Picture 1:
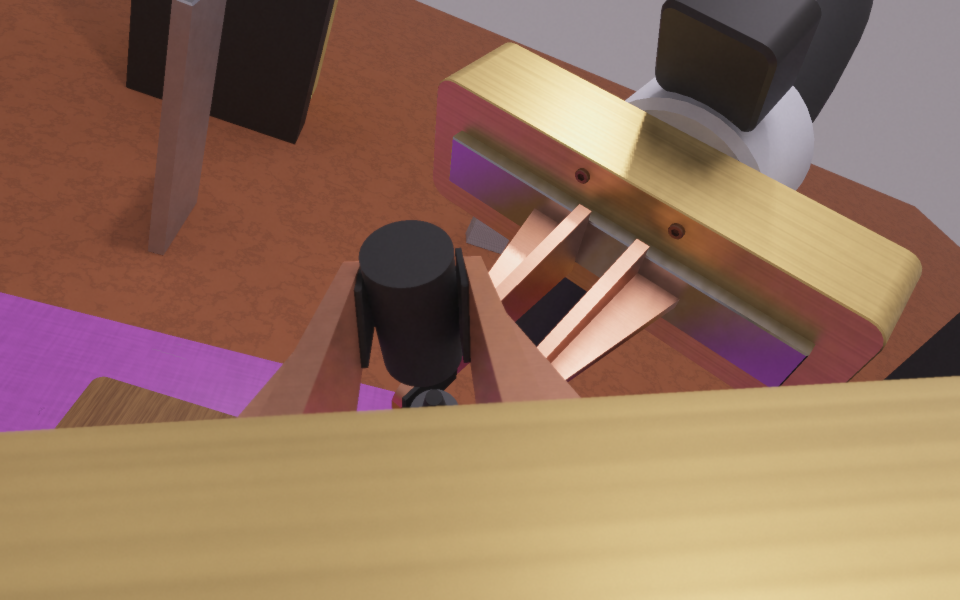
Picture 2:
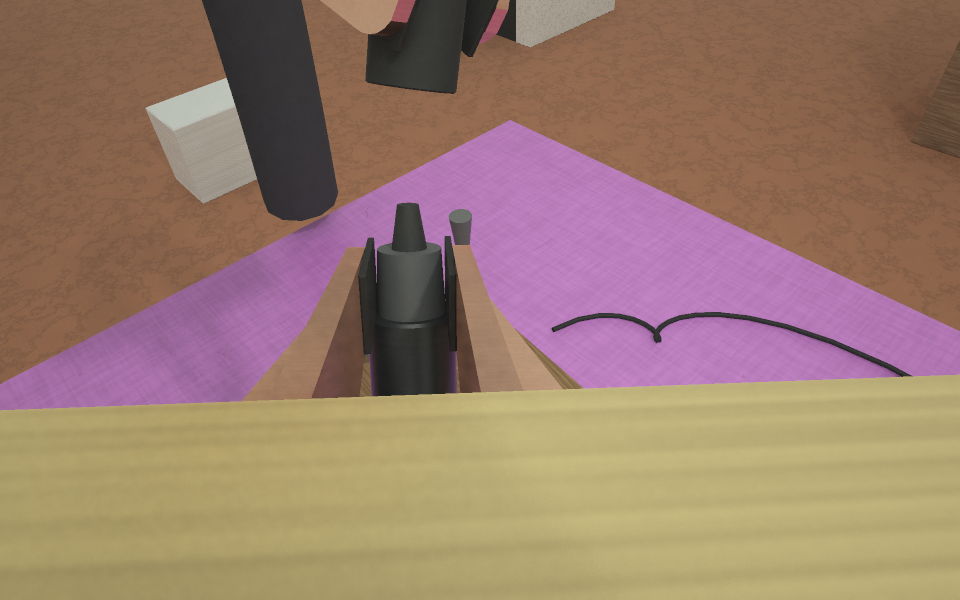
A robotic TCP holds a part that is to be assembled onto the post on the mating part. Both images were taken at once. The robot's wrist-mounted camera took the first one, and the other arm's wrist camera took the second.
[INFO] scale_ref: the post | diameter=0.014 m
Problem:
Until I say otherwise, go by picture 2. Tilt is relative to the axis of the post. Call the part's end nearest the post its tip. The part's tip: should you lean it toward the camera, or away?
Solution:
toward
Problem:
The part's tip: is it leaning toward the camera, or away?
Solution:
away
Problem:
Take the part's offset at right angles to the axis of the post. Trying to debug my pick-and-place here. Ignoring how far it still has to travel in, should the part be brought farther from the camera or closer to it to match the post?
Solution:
Closer
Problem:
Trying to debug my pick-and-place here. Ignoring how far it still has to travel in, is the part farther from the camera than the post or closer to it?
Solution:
Farther
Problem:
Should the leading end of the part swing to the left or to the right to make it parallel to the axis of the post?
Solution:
Right
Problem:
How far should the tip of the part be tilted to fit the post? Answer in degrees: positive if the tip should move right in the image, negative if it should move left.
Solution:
+7°
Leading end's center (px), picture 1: (423, 354)
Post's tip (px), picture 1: (433, 397)
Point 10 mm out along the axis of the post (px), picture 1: (433, 378)
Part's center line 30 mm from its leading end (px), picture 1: (406, 255)
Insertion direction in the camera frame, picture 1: [-0.03, 0.55, 0.83]
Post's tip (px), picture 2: (407, 204)
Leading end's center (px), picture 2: (411, 87)
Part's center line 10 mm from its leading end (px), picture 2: (416, 29)
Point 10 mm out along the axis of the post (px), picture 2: (405, 151)
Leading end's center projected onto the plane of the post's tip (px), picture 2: (414, 203)
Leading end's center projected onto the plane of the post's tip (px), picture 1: (426, 397)
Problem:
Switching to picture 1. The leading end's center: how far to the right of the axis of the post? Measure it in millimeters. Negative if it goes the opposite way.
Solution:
-2
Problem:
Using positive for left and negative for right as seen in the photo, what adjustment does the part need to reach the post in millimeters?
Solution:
-2 mm
